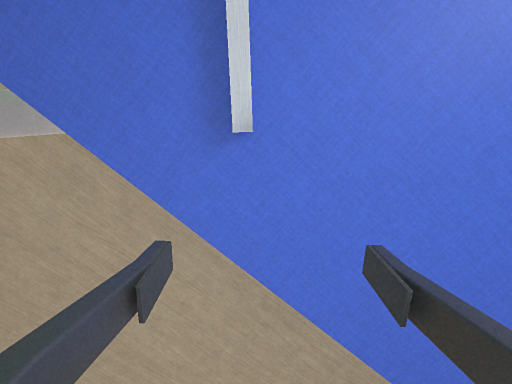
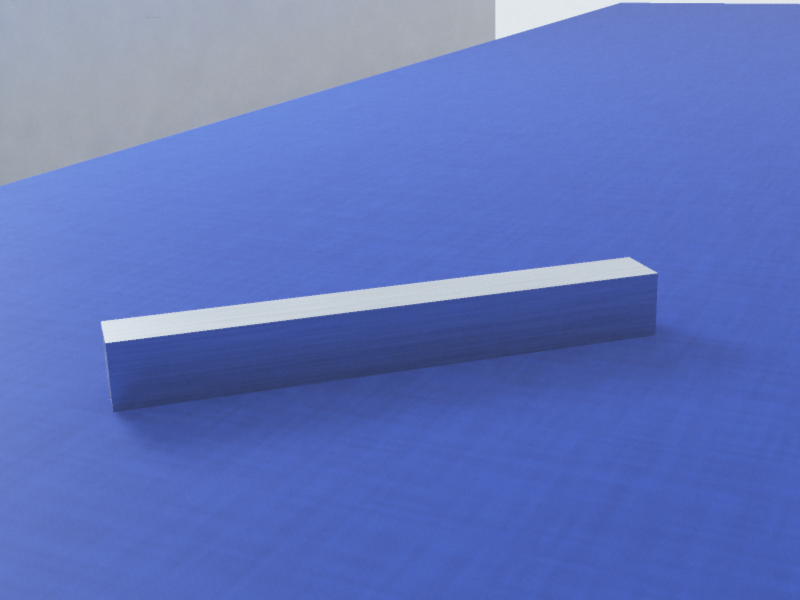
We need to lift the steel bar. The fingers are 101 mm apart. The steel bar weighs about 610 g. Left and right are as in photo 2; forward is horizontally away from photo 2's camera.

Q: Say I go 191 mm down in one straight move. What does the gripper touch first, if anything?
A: The table
